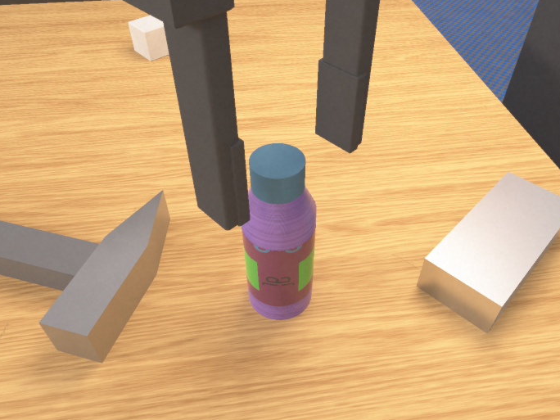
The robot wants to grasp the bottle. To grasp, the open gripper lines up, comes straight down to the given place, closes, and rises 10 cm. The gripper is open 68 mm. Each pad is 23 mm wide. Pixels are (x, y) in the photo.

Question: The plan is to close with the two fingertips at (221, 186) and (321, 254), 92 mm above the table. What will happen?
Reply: A finger catches its edge, and pushes it aside.
